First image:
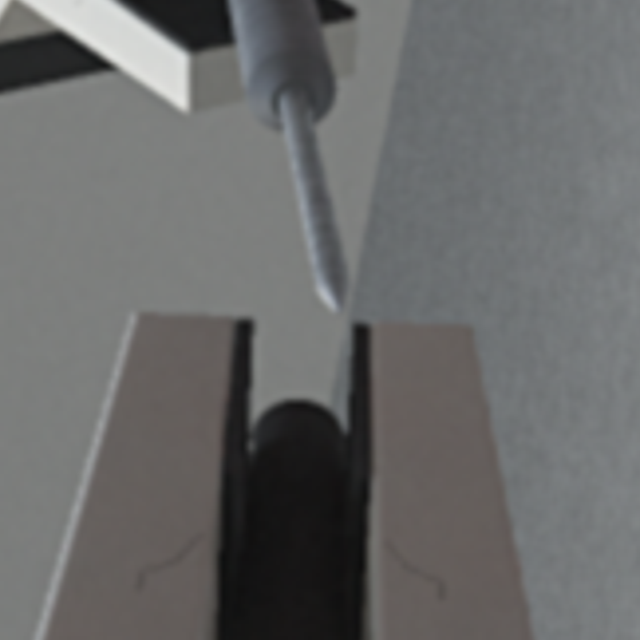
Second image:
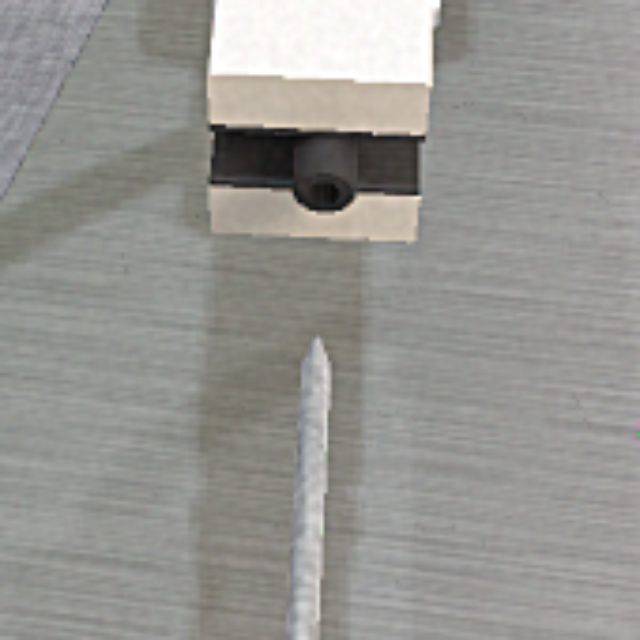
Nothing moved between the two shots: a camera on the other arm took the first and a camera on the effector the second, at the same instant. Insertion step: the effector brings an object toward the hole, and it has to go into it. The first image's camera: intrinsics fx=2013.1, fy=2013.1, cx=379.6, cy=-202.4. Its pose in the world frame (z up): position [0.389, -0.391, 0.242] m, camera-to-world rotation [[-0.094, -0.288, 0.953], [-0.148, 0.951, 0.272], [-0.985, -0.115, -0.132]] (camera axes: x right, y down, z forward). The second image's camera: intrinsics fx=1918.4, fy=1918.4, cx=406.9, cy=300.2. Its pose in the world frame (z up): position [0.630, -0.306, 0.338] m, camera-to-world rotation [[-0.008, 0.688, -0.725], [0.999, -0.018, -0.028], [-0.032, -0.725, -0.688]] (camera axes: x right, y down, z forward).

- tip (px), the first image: (339, 311)
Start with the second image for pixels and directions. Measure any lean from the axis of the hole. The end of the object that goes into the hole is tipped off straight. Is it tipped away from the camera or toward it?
away
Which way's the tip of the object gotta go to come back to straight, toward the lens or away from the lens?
Toward
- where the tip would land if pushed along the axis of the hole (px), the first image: (338, 437)
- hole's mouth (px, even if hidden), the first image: (298, 435)
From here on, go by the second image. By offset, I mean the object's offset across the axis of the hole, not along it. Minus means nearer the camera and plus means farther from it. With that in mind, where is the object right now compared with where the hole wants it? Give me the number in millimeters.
+2.5 mm
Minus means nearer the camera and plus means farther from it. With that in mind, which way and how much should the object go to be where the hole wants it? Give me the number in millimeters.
-2.5 mm
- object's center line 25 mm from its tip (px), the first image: (304, 150)
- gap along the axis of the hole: 15.0 mm
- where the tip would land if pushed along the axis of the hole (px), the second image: (323, 212)
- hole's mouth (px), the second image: (324, 193)
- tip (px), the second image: (317, 338)
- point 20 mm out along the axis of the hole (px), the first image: (305, 274)
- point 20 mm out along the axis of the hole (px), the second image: (316, 364)
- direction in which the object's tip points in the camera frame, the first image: [0.13, 0.28, -0.95]
